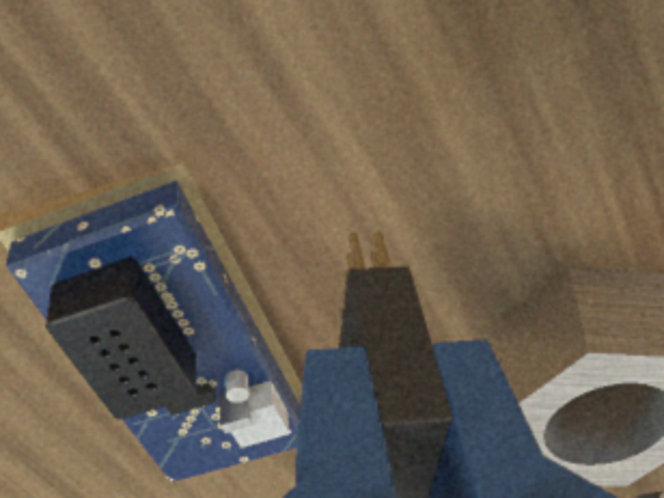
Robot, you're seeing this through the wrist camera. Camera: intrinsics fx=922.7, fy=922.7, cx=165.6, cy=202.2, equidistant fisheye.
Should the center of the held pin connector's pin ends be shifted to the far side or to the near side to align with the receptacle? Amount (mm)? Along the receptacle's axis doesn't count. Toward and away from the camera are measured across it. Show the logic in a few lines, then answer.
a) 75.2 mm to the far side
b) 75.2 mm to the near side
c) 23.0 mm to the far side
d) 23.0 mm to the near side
Tip at (360, 273), receptacle at (123, 364)
Gap along the axis ≈ 7.9 mm
Pushed straight in, it lands at (351, 238)
Its miss has a component of 106.9 px to the near side
Scale that way ≈ 4.65 px/mm
Offset = 106.9 / 4.65 = 23.0 mm
Answer: c
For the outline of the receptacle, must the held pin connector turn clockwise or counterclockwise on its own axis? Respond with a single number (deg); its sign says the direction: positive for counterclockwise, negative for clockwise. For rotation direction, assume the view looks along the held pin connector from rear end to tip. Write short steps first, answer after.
Across its tip, its midline runs from (343, 274) to (376, 273)
Matched to the receptacle, that would run from (344, 279) to (376, 268)
So it's rolled about 22° clockwise
Answer: 22
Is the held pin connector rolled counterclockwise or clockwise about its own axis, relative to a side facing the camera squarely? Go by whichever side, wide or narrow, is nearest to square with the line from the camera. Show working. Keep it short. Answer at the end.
Across its tip, its midline runs from (343, 274) to (376, 273)
Square to the camera, that would run from (343, 278) to (376, 269)
So it's rolled about 16° clockwise
Answer: clockwise
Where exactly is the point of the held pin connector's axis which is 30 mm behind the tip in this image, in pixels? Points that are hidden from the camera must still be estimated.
(398, 441)
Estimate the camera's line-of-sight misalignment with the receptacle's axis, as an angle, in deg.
47°
